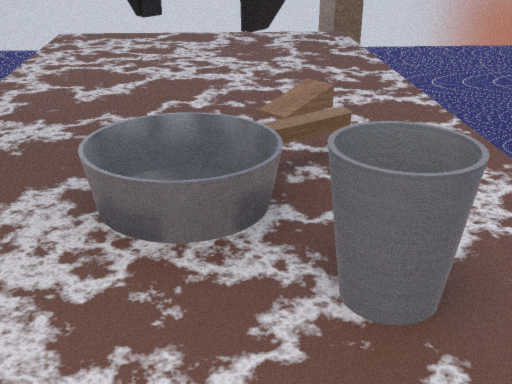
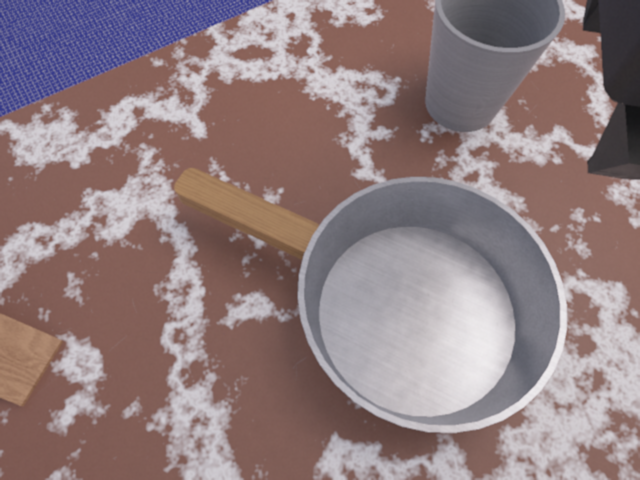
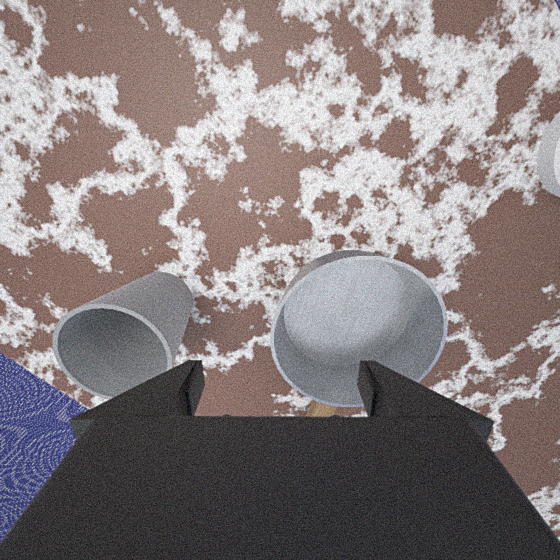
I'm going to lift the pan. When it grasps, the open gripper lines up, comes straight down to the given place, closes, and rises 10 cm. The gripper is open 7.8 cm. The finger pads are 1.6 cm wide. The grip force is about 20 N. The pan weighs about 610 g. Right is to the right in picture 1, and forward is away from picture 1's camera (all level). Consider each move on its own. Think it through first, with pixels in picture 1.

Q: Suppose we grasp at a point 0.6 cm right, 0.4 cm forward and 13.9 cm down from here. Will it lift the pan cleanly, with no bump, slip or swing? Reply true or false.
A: Open fingertips: [175, 211] and [259, 245]
Their height above the table: 1.7 cm
Way in: clear.
The fingers overlap it by 3.5 cm from their tips.
Width at the pads: 1.9 cm
Once gripped, the pads press on it about 20° from head-on.
Weight: about 610 g
Center of mass: [190, 179], 7.7 cm horizontally from the middle of where it's gripped
That's more twist than the pads can resist.
Answer: false

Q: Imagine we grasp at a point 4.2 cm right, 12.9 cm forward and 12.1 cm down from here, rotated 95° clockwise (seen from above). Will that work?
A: Open fingertips: [233, 153] and [292, 131]
Their height above the table: 3.6 cm
Way in: a finger hits the pan at [301, 120].
Answer: No

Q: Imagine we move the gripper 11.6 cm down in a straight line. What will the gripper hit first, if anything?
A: Path of the gripper's tip: [198, 22] to [204, 199]
Height above the table: 15.7 cm to 4.1 cm
Nothing is in the way.
Answer: Nothing
